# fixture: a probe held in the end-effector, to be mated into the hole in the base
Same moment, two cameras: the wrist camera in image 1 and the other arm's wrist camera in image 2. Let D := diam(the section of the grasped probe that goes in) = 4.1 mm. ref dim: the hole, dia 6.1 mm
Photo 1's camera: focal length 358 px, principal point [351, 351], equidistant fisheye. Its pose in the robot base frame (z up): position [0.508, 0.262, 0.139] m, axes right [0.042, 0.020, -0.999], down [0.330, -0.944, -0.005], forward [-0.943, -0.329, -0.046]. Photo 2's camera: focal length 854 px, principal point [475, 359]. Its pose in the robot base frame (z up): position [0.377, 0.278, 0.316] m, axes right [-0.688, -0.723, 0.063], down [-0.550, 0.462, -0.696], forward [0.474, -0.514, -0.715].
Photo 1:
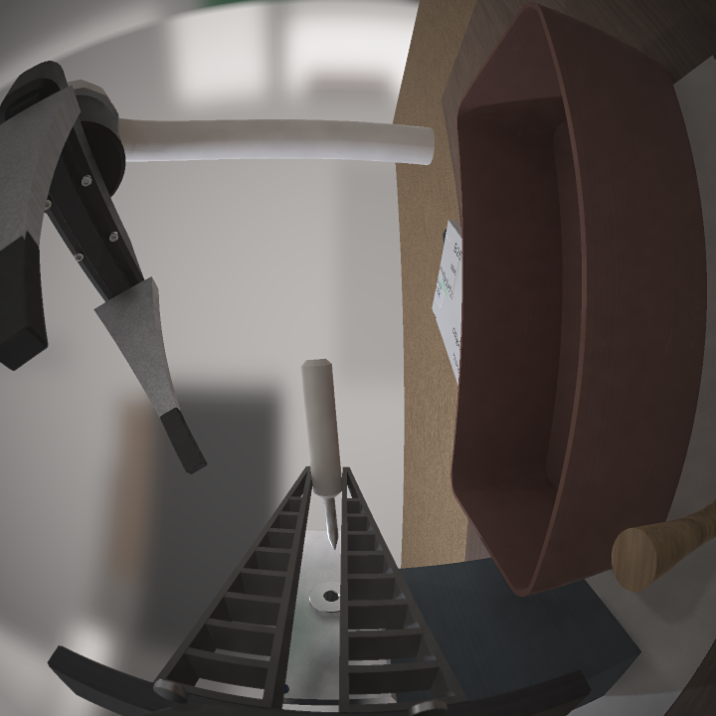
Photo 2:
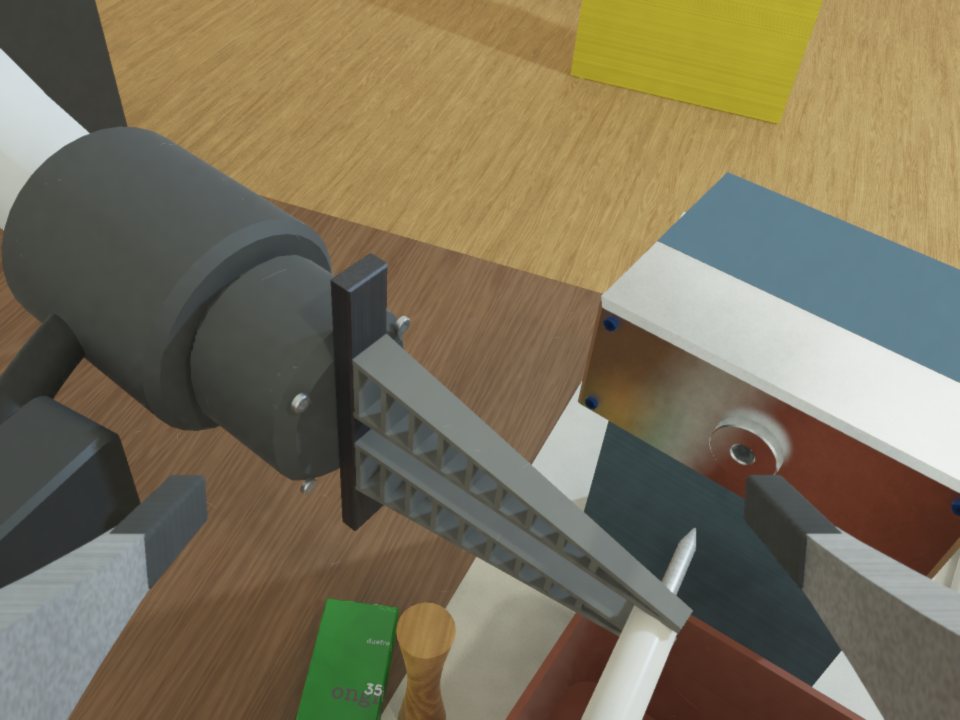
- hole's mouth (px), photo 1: [331, 595]
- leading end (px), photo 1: [334, 549]
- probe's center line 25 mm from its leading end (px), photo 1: [328, 492]
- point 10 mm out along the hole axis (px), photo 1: [331, 580]
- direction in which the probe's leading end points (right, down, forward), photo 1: [0.08, 1.00, 0.03]
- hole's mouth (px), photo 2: [742, 454]
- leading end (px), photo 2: [694, 528]
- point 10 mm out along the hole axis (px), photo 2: [726, 478]
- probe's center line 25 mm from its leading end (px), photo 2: [661, 604]
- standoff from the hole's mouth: 28 mm
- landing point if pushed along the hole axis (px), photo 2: [742, 459]
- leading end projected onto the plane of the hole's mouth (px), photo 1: [335, 595]
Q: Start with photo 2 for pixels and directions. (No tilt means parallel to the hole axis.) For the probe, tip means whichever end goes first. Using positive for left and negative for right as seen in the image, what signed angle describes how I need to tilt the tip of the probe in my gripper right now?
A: -8°
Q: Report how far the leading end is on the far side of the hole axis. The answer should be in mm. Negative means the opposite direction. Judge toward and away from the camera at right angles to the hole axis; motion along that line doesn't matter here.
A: 2
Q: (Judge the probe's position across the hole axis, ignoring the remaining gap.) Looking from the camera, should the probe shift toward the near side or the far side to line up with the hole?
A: Near side
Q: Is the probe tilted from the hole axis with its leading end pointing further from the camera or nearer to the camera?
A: further
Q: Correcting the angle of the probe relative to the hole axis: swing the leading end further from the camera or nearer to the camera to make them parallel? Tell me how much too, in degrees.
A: nearer, 6°
